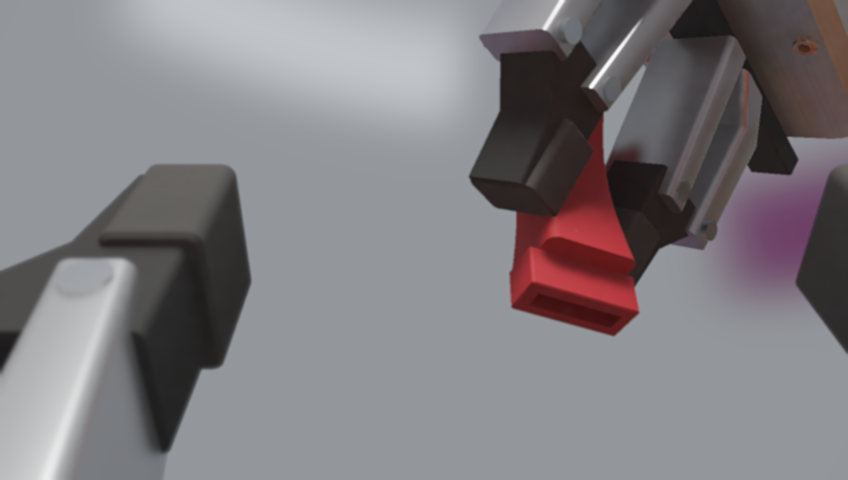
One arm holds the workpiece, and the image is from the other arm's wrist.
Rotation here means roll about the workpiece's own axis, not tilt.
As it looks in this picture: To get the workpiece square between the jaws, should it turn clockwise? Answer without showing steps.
yes
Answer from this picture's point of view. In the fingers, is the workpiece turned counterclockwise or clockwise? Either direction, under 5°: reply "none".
counterclockwise
